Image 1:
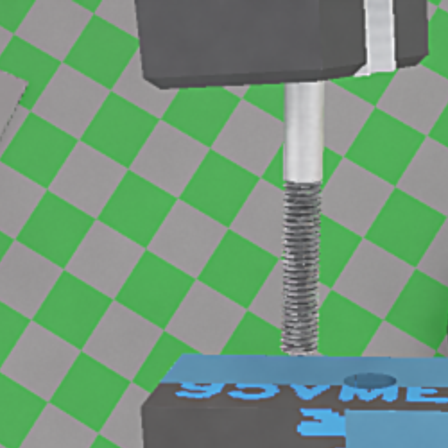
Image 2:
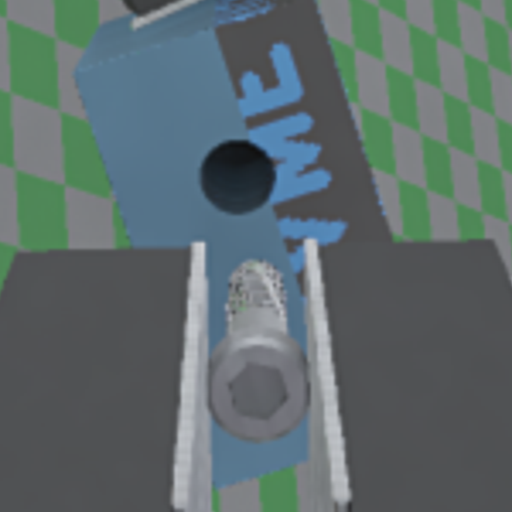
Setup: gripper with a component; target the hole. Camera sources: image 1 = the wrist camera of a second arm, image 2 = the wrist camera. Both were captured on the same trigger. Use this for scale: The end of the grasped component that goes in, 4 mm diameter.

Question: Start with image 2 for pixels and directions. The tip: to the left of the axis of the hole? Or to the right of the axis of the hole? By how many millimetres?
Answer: right, 1.3 mm

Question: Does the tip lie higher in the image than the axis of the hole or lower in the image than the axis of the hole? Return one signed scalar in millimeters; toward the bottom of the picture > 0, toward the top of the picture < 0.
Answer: +7.4

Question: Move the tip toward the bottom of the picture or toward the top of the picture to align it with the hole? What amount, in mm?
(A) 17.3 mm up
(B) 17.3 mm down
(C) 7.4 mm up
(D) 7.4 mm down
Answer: C

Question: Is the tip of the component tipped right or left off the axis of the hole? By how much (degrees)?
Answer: right, 0.1°

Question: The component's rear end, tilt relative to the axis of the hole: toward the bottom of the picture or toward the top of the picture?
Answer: up

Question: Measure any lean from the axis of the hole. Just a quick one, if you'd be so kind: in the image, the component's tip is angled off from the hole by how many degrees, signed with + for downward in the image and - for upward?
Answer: +2.8°
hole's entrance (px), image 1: [370, 381]
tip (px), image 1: [299, 350]
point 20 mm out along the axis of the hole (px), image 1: [369, 185]
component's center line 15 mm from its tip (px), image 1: [302, 205]
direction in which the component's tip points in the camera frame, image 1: [-0.03, 0.93, 0.38]
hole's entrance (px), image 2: [237, 177]
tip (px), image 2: [255, 286]
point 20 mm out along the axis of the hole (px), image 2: [237, 233]
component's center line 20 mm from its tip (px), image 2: [257, 343]
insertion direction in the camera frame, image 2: [0.00, -0.16, 0.99]
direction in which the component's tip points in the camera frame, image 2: [0.00, -0.11, 0.99]
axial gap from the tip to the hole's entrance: 2.9 mm
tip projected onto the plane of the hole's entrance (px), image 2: [255, 277]
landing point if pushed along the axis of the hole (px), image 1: [299, 376]
